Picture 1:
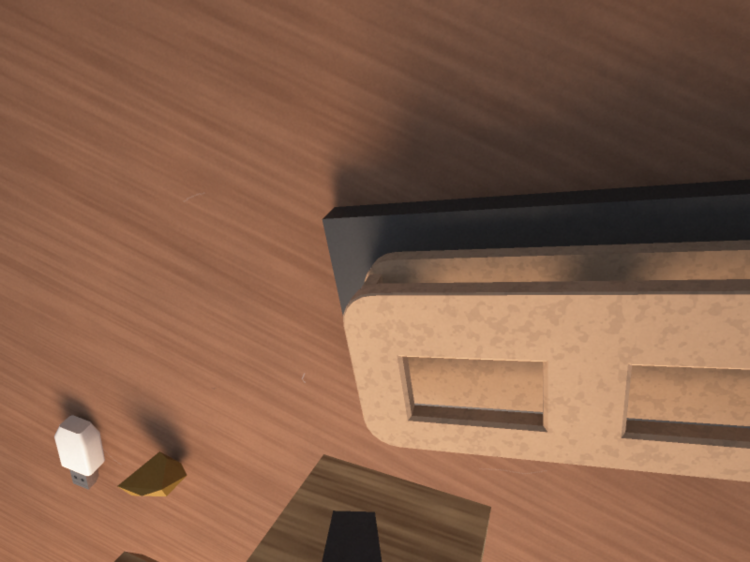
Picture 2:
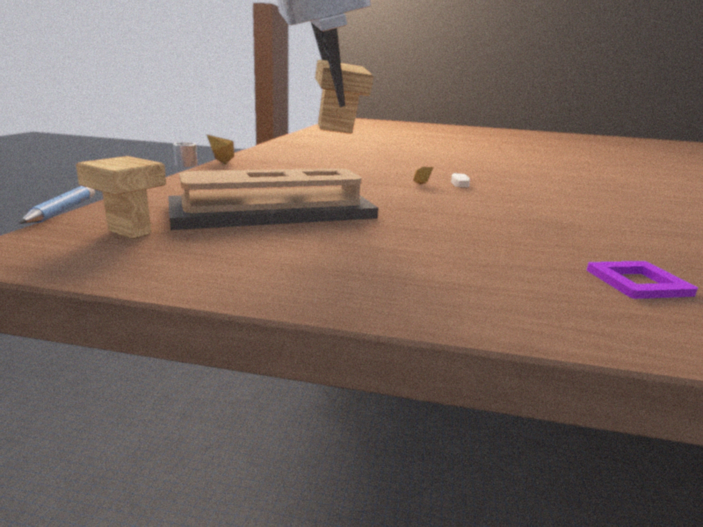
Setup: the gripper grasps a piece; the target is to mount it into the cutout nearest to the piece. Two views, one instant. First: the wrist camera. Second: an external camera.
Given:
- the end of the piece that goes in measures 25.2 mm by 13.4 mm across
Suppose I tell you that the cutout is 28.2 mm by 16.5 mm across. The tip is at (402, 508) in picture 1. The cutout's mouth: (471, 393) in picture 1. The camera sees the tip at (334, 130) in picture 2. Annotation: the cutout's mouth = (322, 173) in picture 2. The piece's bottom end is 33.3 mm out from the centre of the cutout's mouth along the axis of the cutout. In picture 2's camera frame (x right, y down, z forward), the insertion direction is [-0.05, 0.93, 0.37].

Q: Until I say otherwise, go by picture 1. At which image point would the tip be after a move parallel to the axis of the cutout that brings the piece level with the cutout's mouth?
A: (437, 371)
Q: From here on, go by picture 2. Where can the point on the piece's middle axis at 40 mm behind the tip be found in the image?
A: (343, 74)
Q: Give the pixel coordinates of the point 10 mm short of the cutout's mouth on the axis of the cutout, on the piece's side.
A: (323, 160)
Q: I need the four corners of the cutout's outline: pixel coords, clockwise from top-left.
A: (302, 171), (336, 170), (343, 174), (308, 175)
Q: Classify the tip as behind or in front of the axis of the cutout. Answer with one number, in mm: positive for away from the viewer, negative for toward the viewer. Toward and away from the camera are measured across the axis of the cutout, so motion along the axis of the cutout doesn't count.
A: -3
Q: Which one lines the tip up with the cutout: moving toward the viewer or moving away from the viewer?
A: away
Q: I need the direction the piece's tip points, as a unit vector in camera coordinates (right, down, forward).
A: [-0.17, 0.86, 0.48]
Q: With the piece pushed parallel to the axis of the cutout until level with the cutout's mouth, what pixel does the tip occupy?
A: (333, 174)
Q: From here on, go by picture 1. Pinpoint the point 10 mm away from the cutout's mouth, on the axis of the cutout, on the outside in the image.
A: (466, 427)
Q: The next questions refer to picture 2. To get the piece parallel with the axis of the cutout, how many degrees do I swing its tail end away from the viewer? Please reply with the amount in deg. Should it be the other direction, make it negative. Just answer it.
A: +7.8
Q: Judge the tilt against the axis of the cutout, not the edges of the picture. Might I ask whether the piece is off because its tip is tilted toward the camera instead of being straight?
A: No
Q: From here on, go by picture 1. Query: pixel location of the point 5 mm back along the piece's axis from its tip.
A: (391, 534)
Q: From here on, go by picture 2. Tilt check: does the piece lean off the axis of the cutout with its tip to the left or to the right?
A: left
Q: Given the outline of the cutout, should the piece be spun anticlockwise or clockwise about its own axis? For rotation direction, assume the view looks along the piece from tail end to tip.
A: anticlockwise
